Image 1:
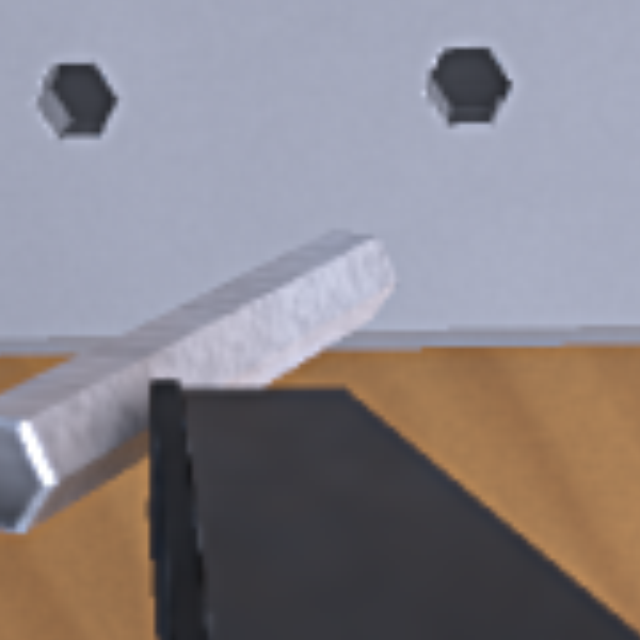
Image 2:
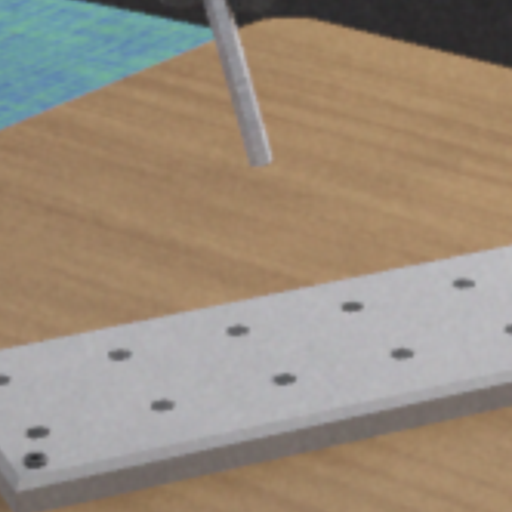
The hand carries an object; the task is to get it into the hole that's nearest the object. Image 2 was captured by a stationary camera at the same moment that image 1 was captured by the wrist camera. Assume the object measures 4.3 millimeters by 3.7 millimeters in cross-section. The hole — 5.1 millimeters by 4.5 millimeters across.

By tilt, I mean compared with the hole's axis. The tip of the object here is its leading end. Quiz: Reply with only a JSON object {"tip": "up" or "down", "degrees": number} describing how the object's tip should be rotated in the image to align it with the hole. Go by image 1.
{"tip": "up", "degrees": 5}
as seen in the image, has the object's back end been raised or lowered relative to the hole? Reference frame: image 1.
it's been raised.
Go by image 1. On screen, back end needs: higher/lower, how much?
Lower, 5°
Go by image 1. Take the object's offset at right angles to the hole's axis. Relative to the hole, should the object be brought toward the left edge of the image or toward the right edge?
It should be brought toward the right edge.
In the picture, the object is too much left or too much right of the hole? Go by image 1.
Too much left
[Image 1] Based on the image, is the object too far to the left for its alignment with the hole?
Yes
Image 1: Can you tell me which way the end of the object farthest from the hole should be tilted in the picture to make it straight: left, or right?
Right
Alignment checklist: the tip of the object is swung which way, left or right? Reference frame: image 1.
right
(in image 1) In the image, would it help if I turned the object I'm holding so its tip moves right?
No
